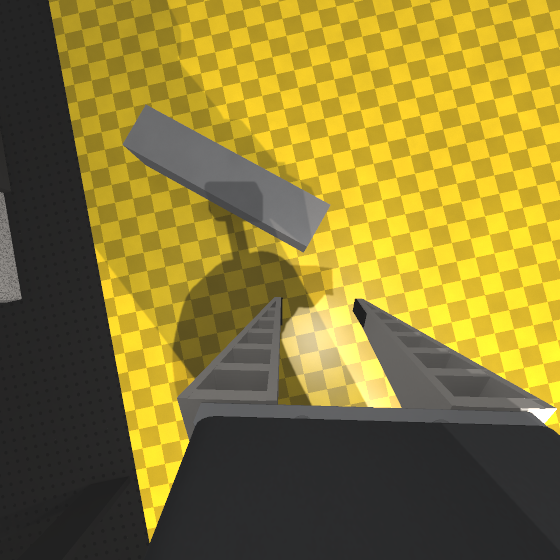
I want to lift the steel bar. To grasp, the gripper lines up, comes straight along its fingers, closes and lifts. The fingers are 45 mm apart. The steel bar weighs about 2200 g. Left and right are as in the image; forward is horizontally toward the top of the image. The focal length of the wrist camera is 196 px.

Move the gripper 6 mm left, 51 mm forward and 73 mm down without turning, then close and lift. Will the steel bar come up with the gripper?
No

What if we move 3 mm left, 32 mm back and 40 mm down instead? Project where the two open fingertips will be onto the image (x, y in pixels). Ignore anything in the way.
(278, 337) and (332, 339)

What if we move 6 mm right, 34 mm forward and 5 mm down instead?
(291, 251) and (359, 252)
